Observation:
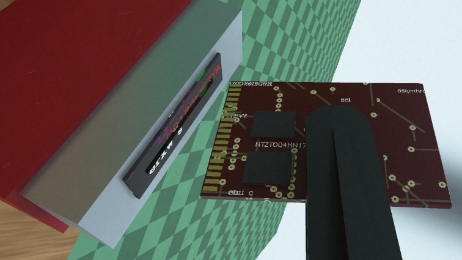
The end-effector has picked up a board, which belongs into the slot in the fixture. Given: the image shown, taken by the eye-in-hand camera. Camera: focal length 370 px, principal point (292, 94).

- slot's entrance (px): (182, 122)
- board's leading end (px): (217, 132)
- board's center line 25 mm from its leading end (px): (306, 134)
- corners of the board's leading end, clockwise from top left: (230, 81), (231, 85), (201, 198), (199, 195)
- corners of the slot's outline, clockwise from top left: (212, 76), (213, 82), (147, 174), (144, 170)
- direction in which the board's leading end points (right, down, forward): [-1.00, -0.01, 0.09]
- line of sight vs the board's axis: 74°
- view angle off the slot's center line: 68°
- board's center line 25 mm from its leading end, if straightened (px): (298, 169)
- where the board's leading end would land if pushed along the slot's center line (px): (155, 104)

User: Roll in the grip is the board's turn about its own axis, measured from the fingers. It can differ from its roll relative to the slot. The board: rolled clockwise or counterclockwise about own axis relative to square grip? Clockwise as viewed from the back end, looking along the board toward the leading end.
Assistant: counterclockwise

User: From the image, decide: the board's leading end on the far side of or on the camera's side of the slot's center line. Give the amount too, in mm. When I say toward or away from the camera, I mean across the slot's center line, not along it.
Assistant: 24.4 mm to the camera's side

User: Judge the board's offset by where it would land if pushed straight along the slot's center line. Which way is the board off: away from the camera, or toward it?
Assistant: toward

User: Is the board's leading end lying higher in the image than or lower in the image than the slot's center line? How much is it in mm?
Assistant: 1.5 mm higher

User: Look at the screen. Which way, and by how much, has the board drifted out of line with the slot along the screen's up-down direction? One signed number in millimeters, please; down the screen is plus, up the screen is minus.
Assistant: -1.5 mm

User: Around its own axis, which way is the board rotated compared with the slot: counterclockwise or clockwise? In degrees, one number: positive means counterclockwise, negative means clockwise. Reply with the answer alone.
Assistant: -8

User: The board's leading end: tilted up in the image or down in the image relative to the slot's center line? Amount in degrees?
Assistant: 22° down

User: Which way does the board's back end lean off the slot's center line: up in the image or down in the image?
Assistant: up
